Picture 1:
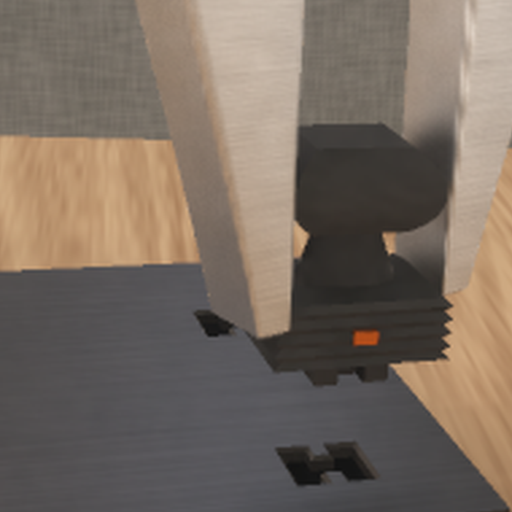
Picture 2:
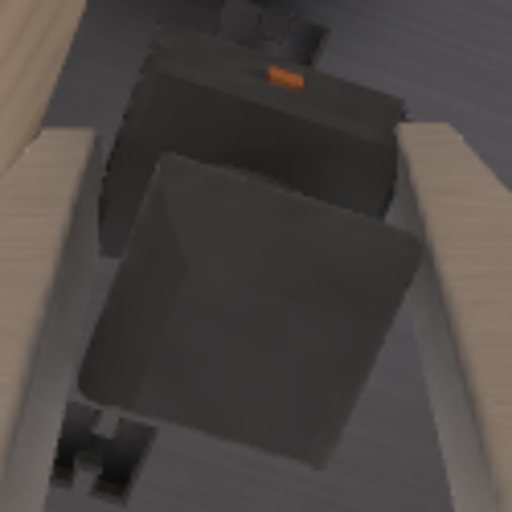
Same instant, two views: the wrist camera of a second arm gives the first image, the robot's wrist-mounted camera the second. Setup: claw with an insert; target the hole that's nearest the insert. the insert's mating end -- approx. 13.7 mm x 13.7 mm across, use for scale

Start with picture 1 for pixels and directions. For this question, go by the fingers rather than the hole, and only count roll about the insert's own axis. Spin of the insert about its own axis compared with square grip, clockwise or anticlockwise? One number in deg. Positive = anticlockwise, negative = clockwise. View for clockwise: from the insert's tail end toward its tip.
-21
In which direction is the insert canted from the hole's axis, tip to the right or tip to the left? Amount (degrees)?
0 degrees
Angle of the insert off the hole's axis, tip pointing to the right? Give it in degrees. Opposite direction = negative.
0
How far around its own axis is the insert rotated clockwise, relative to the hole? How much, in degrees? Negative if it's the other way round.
-1
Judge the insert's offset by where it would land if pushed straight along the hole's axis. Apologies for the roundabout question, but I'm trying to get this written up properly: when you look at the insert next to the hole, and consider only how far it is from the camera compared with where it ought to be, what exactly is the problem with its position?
It's too far from the camera
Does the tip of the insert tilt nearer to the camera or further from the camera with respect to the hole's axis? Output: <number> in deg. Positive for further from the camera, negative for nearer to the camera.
0
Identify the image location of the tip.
[338, 369]
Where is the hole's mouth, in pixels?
[327, 463]
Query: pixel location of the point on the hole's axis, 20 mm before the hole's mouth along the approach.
[332, 361]
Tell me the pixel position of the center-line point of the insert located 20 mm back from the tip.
[344, 262]
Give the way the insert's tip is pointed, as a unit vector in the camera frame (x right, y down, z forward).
[-0.07, 0.90, 0.43]
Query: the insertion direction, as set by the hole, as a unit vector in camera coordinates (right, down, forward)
[-0.07, 0.90, 0.43]
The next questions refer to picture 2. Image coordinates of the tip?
[247, 125]
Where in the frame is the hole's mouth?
[261, 58]
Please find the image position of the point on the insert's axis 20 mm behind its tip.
[247, 218]
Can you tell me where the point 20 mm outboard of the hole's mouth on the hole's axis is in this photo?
[263, 129]
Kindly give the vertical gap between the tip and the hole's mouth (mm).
18
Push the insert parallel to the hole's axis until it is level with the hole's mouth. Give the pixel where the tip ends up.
[247, 63]
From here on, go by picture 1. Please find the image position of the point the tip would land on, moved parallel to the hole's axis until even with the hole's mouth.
[333, 459]
